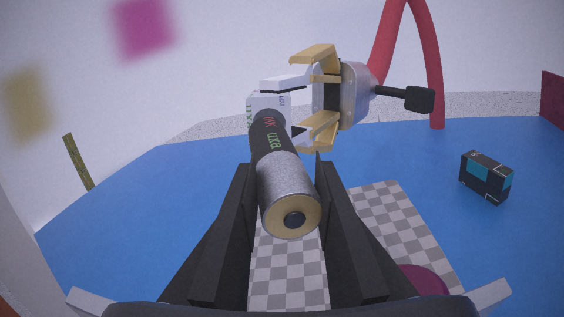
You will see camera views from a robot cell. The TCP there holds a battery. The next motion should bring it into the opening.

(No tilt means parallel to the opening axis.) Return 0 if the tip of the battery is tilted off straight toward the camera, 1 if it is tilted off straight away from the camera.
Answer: 0

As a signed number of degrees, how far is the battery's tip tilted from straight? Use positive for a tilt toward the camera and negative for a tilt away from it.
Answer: +3°

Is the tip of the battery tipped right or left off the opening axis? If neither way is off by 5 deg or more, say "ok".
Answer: Left

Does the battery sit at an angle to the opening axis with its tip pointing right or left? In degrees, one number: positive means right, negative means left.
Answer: -11

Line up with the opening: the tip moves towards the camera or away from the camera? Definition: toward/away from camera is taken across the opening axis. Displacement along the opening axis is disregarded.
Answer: Away
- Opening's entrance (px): (269, 124)
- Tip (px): (266, 133)
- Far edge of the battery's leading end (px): (263, 149)
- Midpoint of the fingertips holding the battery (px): (285, 176)
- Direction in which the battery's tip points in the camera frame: [-0.18, -0.48, 0.86]
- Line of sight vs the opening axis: 16 deg
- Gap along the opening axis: 26.8 mm
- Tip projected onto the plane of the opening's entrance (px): (269, 121)
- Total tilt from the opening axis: 12 deg
